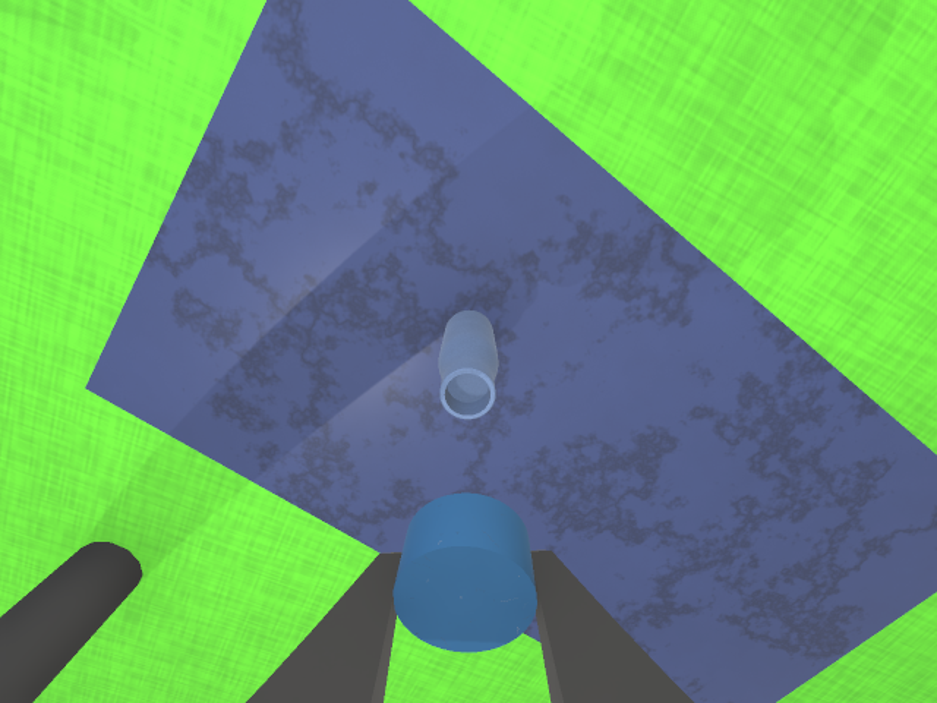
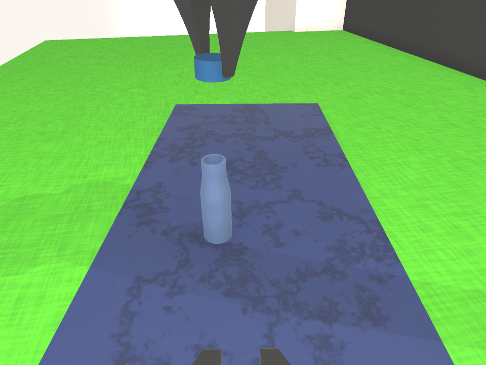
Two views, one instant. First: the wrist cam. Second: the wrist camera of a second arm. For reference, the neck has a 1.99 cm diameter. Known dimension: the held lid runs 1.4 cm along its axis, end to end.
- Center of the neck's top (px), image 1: [467, 394]
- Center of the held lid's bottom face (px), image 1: [467, 542]
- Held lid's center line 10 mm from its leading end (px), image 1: [465, 584]
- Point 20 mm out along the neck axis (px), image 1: [467, 422]
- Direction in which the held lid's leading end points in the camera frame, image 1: [0.03, -0.34, 0.94]
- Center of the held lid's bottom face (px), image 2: [213, 77]
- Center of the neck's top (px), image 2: [213, 159]
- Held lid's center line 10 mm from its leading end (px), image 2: [213, 62]
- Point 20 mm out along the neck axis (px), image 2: [211, 136]
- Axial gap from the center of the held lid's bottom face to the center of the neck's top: 64 mm
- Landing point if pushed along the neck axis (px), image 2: [217, 157]
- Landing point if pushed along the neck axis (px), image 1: [469, 406]
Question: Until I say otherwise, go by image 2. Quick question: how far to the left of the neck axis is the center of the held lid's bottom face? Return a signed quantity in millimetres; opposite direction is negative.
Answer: -4
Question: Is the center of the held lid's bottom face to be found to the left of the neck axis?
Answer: No
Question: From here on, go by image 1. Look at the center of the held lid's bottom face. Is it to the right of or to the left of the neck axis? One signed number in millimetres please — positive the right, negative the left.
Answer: 1
